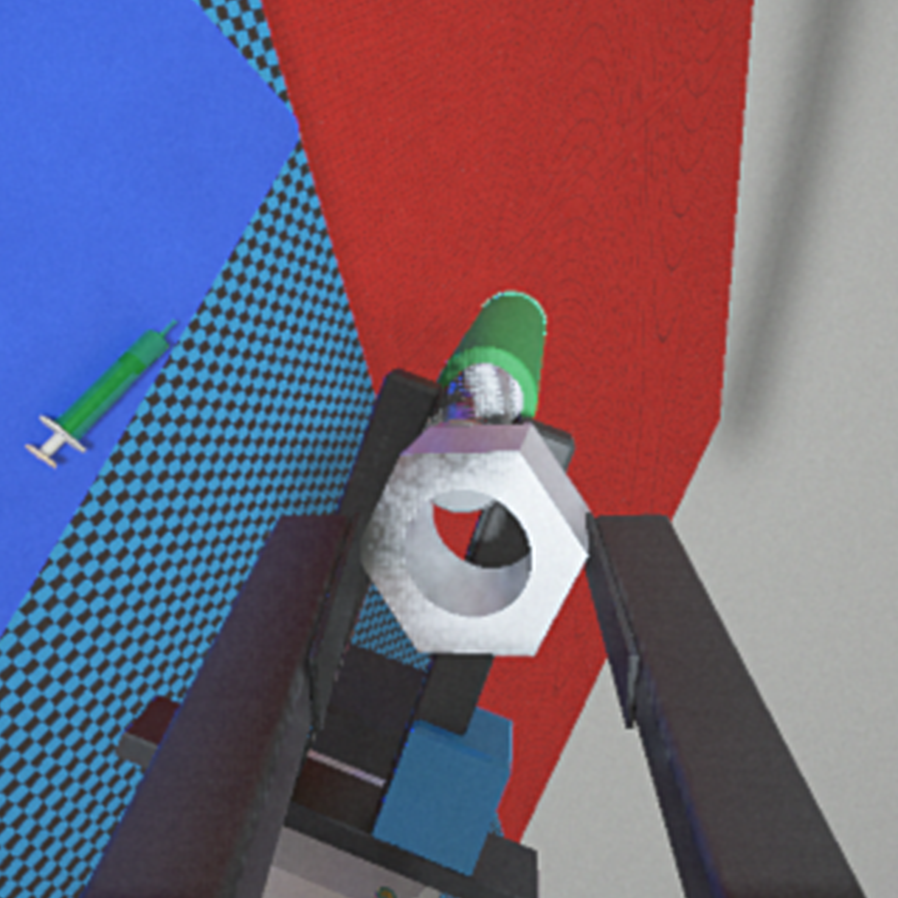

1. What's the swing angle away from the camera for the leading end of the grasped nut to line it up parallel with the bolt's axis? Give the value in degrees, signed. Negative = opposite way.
-3
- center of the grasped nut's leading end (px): [487, 513]
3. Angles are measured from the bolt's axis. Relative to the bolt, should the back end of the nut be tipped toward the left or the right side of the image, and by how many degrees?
Toward the right side, 6 degrees
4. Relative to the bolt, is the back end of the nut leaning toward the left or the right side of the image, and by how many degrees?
Toward the left side, 6 degrees
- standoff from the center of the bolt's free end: 0.013 m
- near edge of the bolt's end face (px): [471, 426]
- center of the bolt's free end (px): [459, 468]
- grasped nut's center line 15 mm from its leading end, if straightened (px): [477, 555]
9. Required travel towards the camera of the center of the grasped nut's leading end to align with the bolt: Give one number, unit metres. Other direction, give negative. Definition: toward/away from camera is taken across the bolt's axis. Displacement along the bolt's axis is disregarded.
+0.001
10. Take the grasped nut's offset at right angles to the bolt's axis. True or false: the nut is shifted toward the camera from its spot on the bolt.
False
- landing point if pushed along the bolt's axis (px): [494, 483]
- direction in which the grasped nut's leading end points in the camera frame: [0.19, -0.08, 0.98]
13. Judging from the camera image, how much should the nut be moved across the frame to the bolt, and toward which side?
7 mm toward the left
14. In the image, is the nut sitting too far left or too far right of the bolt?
Right
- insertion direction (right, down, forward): [0.11, -0.16, 0.98]
